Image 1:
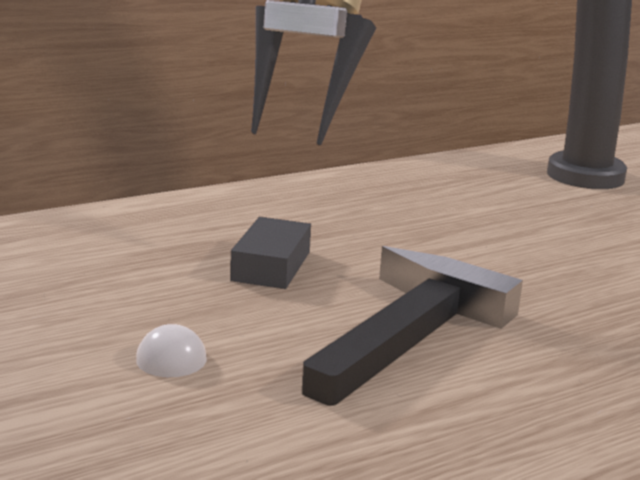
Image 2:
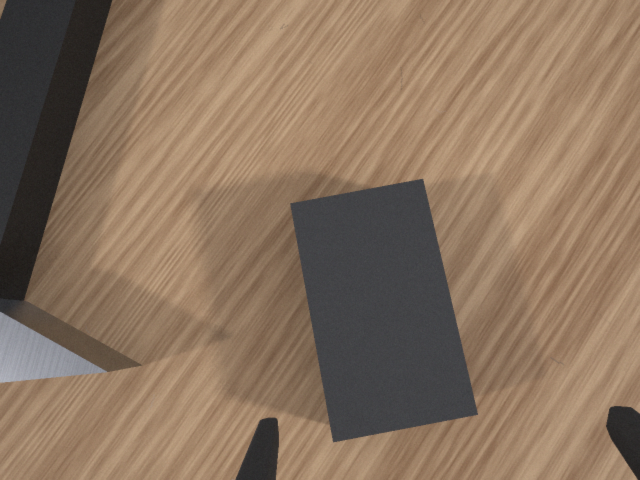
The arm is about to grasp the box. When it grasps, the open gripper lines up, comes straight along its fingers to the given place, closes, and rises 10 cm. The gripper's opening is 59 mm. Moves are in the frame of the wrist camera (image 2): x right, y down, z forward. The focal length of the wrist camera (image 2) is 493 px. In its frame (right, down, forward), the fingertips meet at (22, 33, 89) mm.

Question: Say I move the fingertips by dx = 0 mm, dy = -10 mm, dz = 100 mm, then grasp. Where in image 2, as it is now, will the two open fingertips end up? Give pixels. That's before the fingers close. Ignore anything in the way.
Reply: (299, 304) and (453, 298)

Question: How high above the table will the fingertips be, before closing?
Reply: 14 mm

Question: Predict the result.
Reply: It's held firmly, and lifts cleanly.

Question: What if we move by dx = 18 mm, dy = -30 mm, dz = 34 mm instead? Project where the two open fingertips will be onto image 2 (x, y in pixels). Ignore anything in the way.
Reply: (360, 257) and (597, 248)

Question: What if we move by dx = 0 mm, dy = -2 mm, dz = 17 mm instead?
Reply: (285, 389) and (561, 380)

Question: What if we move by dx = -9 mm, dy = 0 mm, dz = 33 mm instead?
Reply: (253, 378) and (493, 369)
